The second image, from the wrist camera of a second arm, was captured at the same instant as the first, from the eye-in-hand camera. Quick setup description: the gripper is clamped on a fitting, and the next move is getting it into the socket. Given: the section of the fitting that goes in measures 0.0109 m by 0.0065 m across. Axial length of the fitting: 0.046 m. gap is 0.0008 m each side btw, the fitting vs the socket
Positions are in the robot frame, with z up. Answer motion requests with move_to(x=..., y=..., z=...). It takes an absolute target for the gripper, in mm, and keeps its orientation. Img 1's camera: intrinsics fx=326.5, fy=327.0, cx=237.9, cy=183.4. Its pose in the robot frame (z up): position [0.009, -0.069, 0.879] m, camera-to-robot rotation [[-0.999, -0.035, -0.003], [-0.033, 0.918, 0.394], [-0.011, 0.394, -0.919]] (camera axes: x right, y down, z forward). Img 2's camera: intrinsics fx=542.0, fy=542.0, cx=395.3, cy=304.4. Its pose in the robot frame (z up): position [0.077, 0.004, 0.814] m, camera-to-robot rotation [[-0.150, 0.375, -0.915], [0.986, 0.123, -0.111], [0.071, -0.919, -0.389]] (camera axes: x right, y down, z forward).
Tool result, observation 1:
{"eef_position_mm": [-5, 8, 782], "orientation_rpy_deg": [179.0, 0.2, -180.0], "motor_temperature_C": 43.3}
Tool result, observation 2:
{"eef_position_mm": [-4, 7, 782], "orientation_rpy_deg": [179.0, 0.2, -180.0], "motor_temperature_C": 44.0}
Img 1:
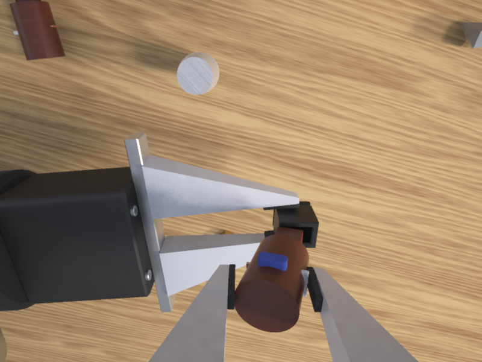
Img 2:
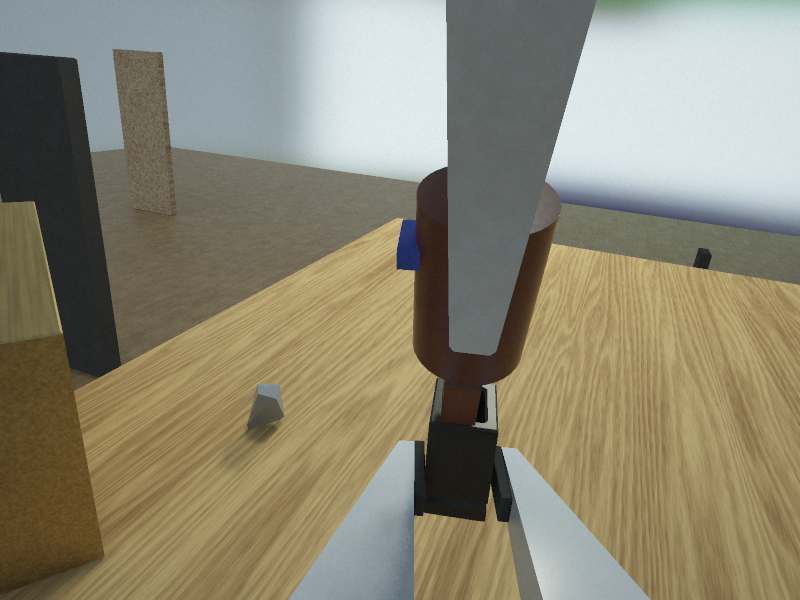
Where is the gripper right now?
[-4, 7, 782]

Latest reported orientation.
[179.0, 0.2, -180.0]

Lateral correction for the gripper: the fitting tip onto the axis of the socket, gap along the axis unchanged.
move_to(x=-8, y=8, z=782)

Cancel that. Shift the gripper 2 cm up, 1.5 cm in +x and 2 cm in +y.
move_to(x=11, y=27, z=802)
